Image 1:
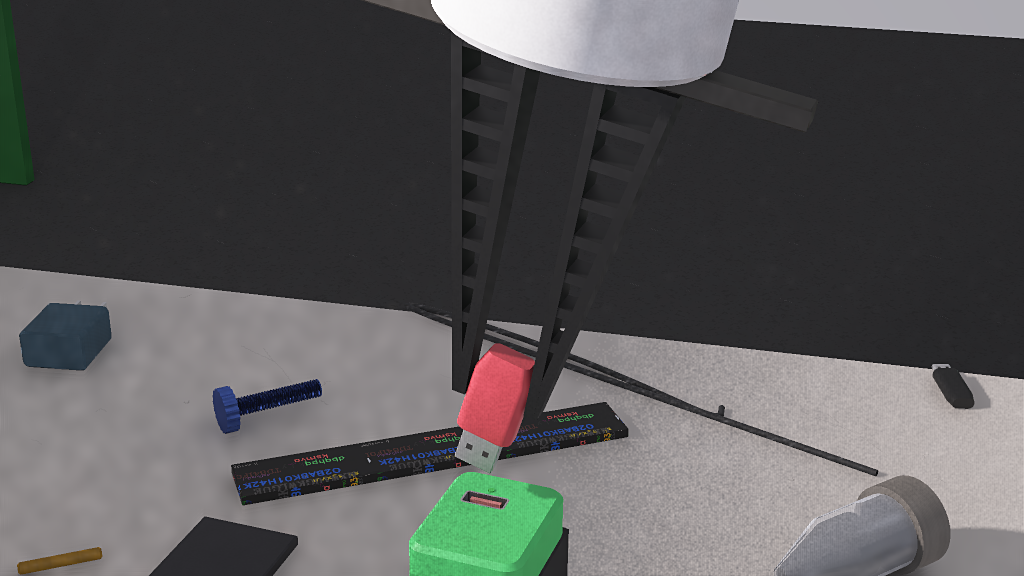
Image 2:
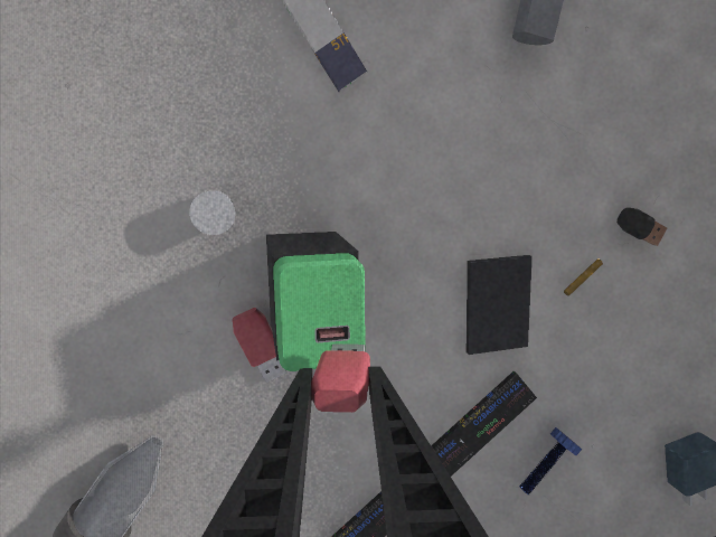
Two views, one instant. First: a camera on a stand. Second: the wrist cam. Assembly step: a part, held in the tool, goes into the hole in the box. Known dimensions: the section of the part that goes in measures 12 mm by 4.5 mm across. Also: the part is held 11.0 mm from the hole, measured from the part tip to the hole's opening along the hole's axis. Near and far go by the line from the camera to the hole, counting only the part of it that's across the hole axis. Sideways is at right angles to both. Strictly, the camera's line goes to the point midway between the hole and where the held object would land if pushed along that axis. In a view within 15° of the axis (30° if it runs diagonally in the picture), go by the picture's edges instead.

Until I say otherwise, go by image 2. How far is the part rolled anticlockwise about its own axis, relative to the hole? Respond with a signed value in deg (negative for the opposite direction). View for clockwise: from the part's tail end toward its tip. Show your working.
Across its tip, its midline runs from (332, 349) to (364, 349)
Matched to the hole, that would run from (332, 349) to (364, 349)
So it's rolled about 0°
=> 0
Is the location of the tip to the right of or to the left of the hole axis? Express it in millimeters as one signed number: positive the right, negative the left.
2.8
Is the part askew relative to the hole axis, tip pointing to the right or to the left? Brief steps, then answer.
Tip at (348, 349)
30 mm back along its center line: (339, 387)
If it were straight, that would be at (367, 385)
The difference has a component of 25.5 px to the left
At about 3.18 px/mm, that's 25.5 / 3.18 = 8.0 mm
Its tail end leans asin(8.0 / 30) = 15° that way, so its tip points to the right
=> right
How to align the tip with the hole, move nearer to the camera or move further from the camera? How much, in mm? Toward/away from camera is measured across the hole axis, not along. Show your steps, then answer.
Image 2: tip at (348, 349), hole at (332, 334)
Image 1: tip at (474, 461), hole at (484, 500)
Let g be the gap along the axis, d the offset away from image 2's camera, and s the offset to the right in image 2
s ≈ 2.8 mm
In image 2 it looks 7.8 mm out along the axis: 0.39 g + 0.92 d - 0.02 s = 7.8
In image 1 it looks 11.3 mm out along the axis: 0.84 g + 0.55 d - 0.03 s = 11.3
Solving: g = 11.0 mm, d = 3.9 mm
=> 3.9 mm nearer
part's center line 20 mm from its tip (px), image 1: (493, 408)
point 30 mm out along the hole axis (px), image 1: (485, 412)
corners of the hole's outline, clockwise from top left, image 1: (468, 491), (507, 499), (501, 509), (461, 500)
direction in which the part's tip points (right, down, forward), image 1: [-0.28, 0.83, 0.49]
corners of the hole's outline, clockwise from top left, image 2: (316, 329), (348, 326), (348, 338), (316, 341)
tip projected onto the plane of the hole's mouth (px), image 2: (343, 338)
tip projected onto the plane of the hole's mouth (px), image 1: (474, 493)
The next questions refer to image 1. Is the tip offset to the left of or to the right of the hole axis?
left
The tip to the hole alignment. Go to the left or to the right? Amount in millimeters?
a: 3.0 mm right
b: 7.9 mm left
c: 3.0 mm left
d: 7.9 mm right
a
